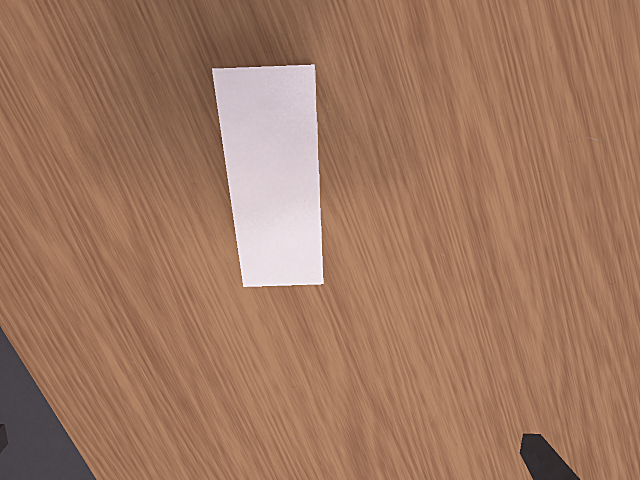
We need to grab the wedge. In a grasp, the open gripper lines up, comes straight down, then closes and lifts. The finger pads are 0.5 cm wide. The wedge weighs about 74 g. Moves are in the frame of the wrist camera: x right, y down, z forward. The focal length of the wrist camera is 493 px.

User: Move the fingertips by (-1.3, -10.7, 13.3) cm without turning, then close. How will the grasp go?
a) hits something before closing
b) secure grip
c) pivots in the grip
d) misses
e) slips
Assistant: b

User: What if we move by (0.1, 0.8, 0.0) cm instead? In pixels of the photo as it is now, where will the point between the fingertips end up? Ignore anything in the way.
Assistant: (268, 478)

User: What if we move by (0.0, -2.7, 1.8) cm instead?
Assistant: (272, 290)

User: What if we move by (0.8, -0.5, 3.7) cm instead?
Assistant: (309, 364)

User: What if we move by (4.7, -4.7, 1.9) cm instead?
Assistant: (473, 205)

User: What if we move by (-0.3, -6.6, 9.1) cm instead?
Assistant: (284, 169)

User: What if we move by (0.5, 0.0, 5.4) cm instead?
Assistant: (300, 369)

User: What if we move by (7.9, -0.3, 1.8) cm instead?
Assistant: (608, 394)
